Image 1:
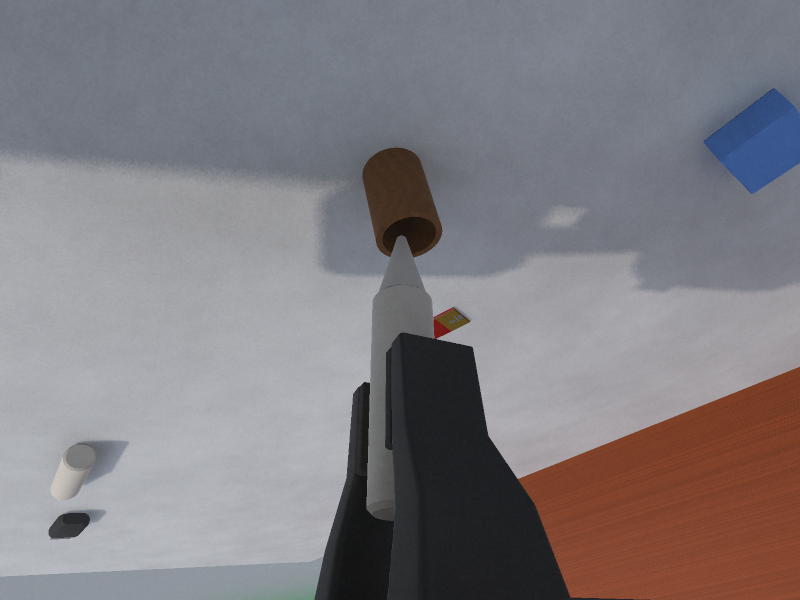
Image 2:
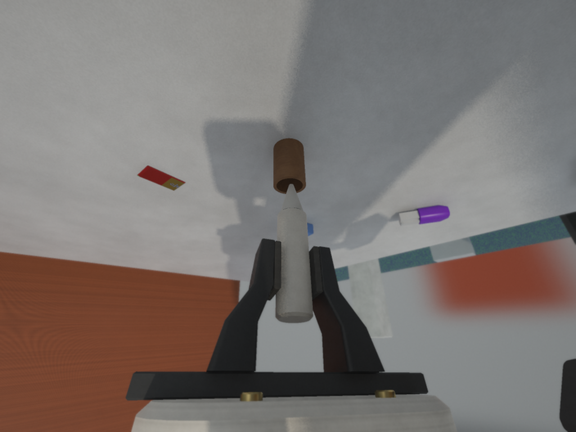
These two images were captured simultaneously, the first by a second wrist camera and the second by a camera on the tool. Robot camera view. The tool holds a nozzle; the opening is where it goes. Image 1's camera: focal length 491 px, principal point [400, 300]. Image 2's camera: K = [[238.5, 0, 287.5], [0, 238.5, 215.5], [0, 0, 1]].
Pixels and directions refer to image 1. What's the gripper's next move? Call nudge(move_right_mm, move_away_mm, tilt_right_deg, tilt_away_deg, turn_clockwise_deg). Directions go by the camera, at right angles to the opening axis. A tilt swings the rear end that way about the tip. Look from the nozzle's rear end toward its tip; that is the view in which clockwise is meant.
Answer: nudge(2.1, 1.4, 10, 2, 0)
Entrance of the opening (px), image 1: [409, 236]
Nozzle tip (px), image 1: [401, 238]
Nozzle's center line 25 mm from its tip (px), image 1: [402, 323]
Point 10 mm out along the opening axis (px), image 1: [417, 266]
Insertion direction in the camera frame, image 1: [-0.18, -0.80, 0.57]
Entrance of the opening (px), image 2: [289, 185]
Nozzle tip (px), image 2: [291, 185]
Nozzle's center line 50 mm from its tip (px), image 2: [293, 280]
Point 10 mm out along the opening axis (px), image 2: [290, 202]
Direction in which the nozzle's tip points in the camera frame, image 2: [-0.01, -0.81, 0.58]
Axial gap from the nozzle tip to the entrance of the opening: 1.3 mm
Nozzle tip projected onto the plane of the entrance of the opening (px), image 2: [291, 183]
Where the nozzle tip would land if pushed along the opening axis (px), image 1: [400, 235]
